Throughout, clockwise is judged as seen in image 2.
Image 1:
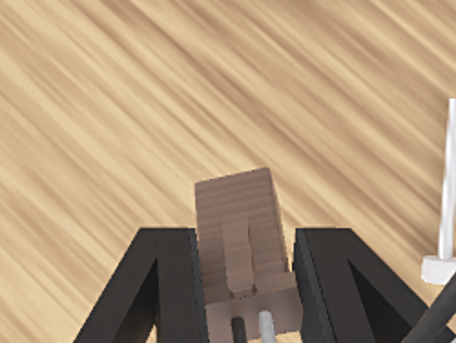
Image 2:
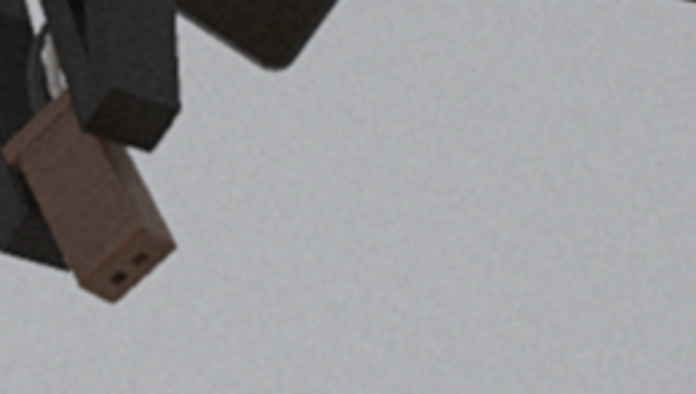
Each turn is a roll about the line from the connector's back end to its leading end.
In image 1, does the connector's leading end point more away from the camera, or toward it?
Away

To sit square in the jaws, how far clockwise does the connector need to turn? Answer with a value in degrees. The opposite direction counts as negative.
-17

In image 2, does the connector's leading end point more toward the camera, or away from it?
Toward
